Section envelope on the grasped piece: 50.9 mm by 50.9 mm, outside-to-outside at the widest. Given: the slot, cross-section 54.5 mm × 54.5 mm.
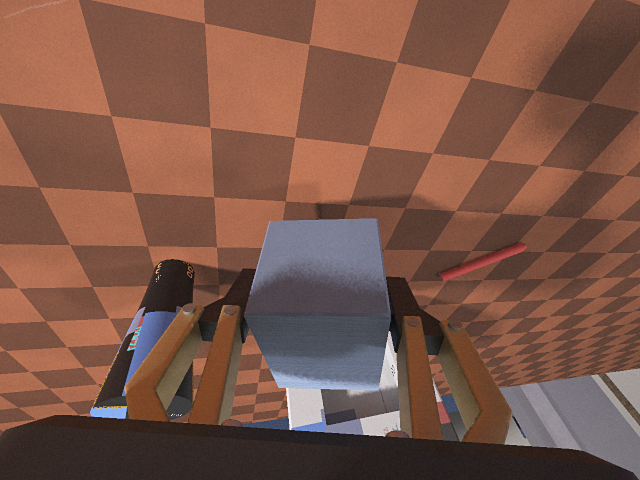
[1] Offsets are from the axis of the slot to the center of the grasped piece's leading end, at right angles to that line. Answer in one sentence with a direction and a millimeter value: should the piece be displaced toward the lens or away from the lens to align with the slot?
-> It should be displaced 3.9 mm away from the lens.
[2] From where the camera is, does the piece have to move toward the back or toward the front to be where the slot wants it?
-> back
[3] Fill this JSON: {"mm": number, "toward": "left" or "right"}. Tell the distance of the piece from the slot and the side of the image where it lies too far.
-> {"mm": 19.8, "toward": "left"}
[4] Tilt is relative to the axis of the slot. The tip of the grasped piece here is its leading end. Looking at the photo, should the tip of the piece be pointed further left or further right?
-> It should be pointed further left.
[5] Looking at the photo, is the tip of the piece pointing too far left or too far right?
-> It's pointing too far right.
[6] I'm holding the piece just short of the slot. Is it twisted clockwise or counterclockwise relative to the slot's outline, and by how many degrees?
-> Clockwise, 13 degrees.
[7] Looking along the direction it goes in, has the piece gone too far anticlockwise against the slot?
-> No
